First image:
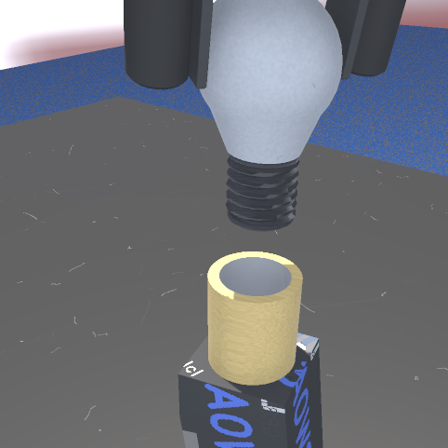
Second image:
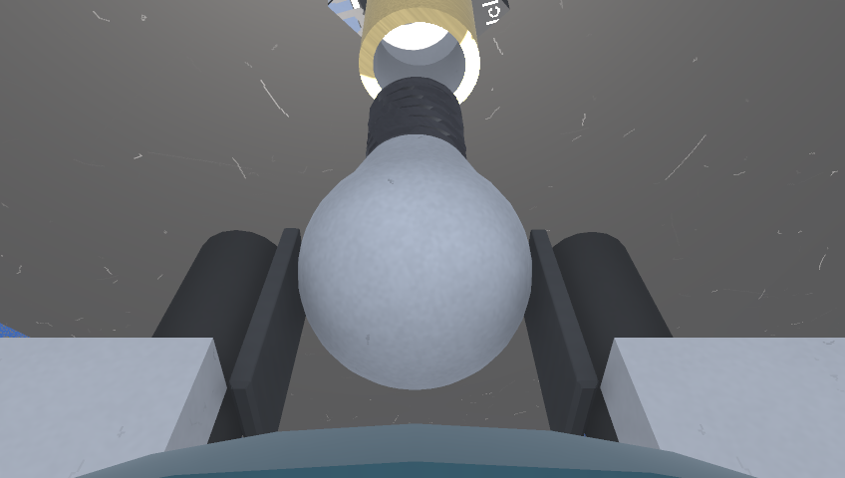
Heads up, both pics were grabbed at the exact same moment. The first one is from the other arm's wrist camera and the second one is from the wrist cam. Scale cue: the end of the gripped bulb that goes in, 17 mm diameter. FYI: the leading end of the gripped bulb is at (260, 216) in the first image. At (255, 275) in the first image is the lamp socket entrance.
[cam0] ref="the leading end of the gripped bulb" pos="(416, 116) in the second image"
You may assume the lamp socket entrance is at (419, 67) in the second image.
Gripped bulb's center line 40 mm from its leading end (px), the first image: (269, 43)
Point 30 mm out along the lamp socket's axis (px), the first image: (260, 165)
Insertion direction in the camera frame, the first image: [-0.07, 0.84, 0.54]
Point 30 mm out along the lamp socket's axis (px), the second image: (419, 162)
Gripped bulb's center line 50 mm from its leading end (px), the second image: (415, 359)
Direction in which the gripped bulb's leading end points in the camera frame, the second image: [-0.01, -0.74, 0.67]
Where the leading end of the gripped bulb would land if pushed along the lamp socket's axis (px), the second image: (416, 67)
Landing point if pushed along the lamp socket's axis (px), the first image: (257, 275)
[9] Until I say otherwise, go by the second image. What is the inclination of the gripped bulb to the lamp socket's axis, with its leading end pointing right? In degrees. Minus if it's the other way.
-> 0
